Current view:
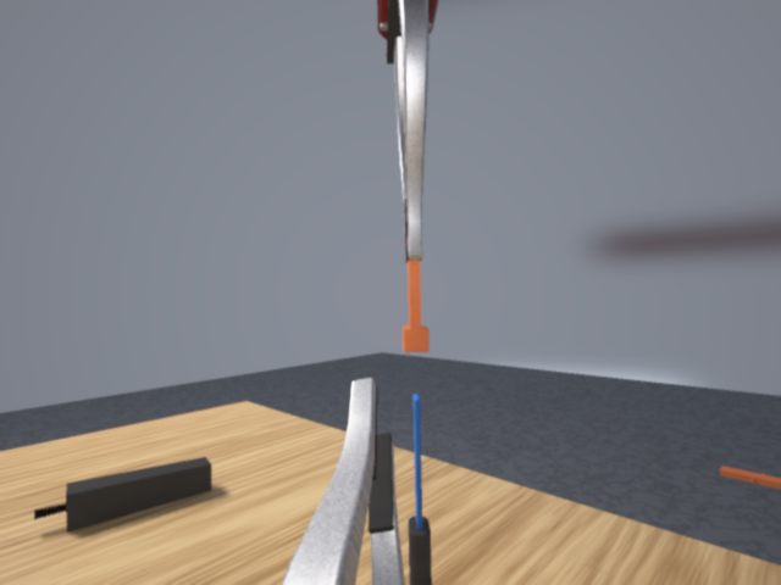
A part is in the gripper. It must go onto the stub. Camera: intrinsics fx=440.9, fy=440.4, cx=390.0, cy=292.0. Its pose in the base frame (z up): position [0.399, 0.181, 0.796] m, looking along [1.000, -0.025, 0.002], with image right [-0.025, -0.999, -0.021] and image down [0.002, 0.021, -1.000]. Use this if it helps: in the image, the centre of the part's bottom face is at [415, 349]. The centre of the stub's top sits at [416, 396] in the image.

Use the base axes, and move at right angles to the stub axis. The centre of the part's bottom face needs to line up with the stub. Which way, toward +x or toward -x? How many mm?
Hard to tell from this view: probably between 7.0 mm -x and 3.0 mm +x. A closer look or another angle would help.
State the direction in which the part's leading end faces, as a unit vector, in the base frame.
[0.00, 0.00, -1.00]
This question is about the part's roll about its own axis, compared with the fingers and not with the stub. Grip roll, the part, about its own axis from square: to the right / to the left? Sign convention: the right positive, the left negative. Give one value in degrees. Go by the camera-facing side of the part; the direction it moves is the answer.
0.0
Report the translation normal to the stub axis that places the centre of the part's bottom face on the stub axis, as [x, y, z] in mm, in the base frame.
[0.0, 0.0, 0.0]
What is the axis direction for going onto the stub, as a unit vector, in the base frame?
[0.00, 0.00, -1.00]
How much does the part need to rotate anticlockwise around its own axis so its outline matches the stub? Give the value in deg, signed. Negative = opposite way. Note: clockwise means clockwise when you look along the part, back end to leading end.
0.0
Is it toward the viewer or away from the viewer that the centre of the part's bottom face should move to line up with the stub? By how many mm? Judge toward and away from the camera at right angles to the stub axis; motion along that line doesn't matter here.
Unclear from this view: probably between 4.0 mm toward and 7.0 mm away. A closer look or another angle would help.
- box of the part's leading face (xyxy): [402, 346, 429, 352]
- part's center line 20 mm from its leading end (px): [414, 308]
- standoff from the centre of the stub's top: 22.6 mm
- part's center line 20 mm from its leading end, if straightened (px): [414, 308]
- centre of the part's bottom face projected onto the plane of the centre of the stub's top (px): [416, 396]
